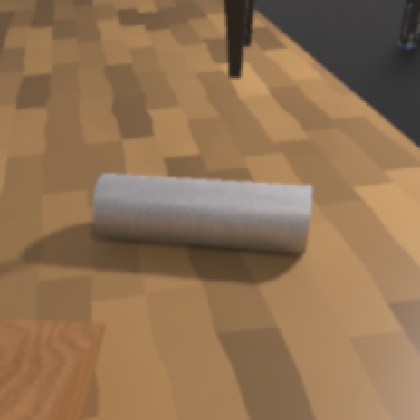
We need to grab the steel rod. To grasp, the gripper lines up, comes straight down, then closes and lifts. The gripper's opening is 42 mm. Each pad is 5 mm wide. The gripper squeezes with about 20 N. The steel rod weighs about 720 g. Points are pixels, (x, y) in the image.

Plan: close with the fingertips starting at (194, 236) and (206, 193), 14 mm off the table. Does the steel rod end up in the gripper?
Yes.
